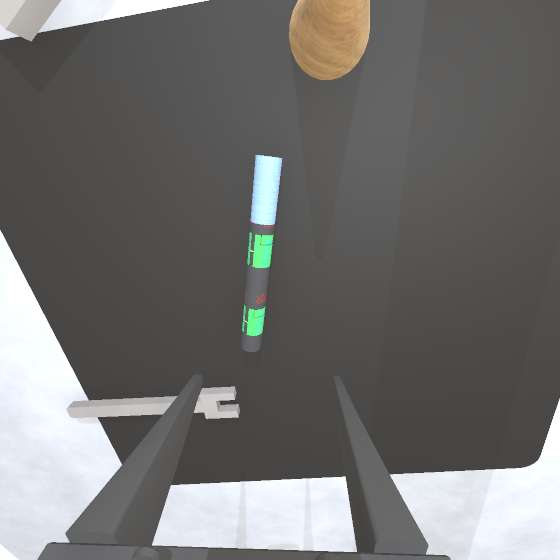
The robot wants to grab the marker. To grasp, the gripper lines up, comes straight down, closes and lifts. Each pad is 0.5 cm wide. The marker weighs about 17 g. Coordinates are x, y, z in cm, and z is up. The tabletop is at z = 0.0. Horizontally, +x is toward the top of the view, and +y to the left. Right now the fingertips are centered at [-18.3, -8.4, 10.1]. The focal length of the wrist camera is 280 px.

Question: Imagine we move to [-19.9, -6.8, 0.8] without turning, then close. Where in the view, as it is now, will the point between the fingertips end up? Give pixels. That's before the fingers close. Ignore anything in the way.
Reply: [254, 305]

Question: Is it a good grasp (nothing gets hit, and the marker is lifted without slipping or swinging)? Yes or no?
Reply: Yes

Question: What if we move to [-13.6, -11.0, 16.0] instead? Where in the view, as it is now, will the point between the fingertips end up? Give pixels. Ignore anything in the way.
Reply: [391, 414]

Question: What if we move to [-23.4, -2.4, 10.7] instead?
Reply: [142, 465]

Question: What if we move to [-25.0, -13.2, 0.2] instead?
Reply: [334, 357]

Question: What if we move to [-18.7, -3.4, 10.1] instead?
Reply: [150, 382]

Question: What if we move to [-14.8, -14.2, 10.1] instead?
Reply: [420, 306]

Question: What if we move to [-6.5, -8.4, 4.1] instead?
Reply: [271, 80]

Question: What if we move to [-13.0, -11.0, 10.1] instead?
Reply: [337, 258]

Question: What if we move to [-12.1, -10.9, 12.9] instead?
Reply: [354, 262]
